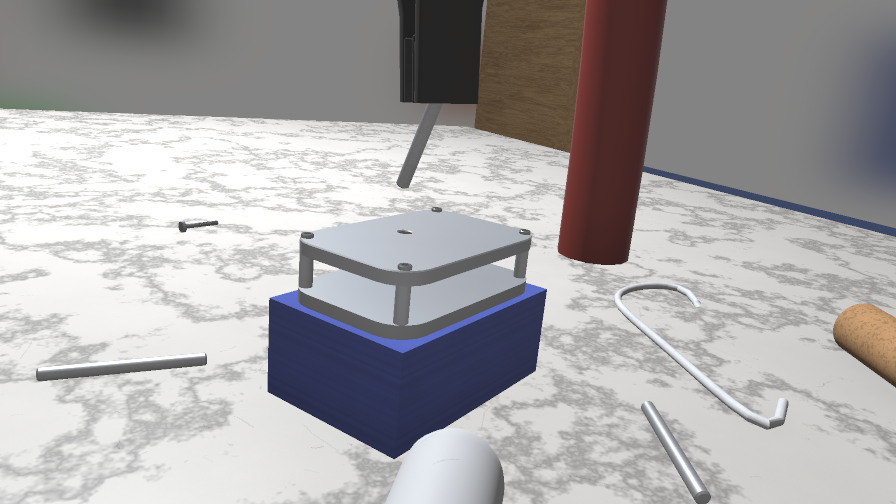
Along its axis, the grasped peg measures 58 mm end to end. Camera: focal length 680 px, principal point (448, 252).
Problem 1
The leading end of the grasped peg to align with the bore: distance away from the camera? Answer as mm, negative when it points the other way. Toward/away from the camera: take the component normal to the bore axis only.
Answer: -2
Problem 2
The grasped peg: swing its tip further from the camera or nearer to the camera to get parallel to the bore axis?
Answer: nearer
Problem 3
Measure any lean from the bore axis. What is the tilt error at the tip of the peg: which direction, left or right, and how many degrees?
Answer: Left, 16.2°
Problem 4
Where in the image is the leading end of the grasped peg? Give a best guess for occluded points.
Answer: (401, 185)
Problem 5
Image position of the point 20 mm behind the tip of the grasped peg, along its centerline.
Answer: (420, 139)
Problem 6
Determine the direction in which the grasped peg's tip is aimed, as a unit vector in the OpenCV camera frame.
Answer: [-0.37, 0.80, 0.46]
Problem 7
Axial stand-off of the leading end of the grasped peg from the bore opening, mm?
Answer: 17 mm
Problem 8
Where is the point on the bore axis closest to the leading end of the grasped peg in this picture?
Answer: (408, 187)
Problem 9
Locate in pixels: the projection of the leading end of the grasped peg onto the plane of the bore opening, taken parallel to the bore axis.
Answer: (398, 230)
